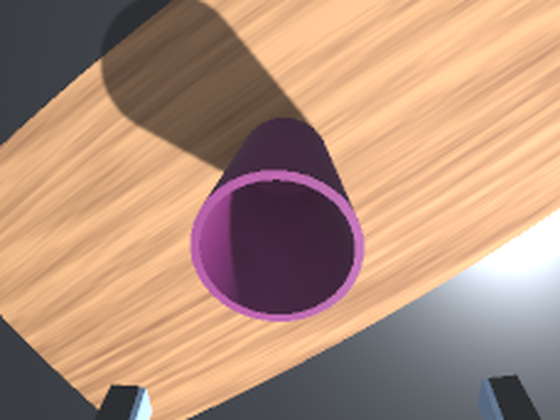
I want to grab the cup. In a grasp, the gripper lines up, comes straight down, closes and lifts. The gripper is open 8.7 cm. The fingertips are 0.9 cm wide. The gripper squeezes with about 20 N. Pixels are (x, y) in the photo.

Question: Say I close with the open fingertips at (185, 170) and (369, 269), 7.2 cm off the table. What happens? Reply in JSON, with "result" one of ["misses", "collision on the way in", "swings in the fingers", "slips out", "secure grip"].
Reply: {"result": "secure grip"}
